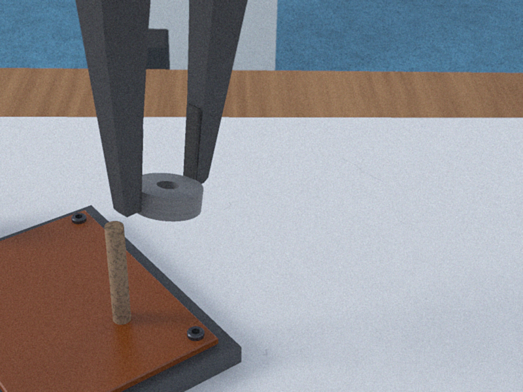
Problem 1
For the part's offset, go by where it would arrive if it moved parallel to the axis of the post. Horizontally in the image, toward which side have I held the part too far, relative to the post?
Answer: The right.

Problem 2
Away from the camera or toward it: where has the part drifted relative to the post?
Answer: Away from it

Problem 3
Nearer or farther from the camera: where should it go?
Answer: nearer

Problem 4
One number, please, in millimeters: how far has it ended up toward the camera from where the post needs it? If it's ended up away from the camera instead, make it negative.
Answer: -4 mm

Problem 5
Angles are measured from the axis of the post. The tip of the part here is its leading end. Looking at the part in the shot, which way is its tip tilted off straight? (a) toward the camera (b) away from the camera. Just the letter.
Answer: a

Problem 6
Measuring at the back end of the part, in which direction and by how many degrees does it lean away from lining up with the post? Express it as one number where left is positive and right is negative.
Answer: -8°

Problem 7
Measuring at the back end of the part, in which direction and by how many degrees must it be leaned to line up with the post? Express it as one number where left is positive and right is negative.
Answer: +8°

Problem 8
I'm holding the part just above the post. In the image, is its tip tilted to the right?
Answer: No
